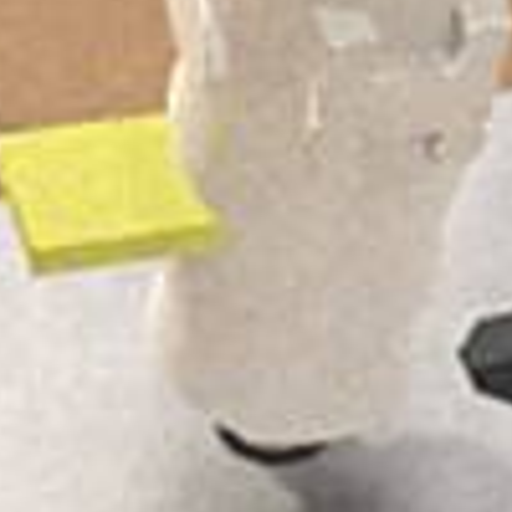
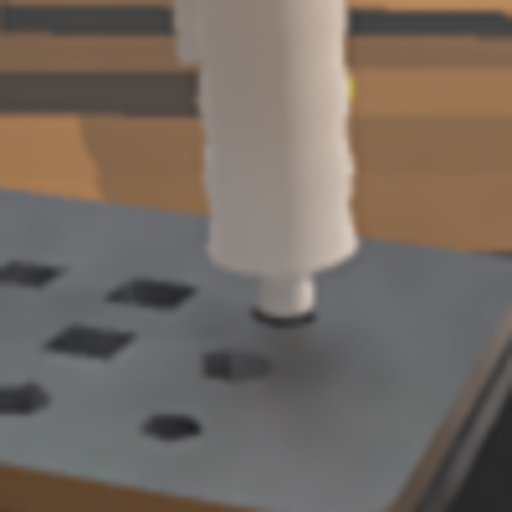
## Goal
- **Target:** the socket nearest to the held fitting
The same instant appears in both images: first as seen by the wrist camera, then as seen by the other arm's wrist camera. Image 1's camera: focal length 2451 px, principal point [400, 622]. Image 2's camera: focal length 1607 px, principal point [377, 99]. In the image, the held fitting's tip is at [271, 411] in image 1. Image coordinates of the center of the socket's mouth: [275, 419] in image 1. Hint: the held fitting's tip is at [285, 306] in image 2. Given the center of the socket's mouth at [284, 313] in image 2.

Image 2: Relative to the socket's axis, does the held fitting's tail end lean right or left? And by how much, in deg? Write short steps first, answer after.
Lower end at [285, 306]
30 mm back along its center line: [272, 72]
If it were straight, that would be at [296, 67]
The difference has a component of 23.3 px left
At about 8.46 px/mm, that's 23.3 / 8.46 = 2.8 mm
Its tail end leans asin(2.8 / 30) = 5° that way, so its lower end points right
Answer: 5 deg left
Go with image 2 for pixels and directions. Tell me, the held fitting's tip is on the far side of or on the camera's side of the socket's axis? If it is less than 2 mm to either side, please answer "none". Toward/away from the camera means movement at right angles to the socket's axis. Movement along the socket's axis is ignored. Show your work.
Image 2: lower end at [285, 306], socket at [284, 313]
Image 1: lower end at [271, 411], socket at [275, 419]
Let g be the gap along the axis, d the offset away from image 2's camera, and s the offset to the right in image 2
s ≈ 0.1 mm
In image 2 it looks 0.9 mm out along the axis: 0.94 g + 0.35 d = 0.9
In image 1 it looks -0.2 mm across the axis (right is positive): -0.81 d - 0.58 s = -0.2
Solving: g = 0.9 mm, d = 0.2 mm
Answer: none
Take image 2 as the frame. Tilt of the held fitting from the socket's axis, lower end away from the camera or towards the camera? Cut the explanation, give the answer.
away
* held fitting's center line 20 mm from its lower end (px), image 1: [308, 201]
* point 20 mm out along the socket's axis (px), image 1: [274, 202]
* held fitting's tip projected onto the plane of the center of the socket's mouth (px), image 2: [285, 313]
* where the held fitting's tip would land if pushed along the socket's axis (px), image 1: [271, 419]
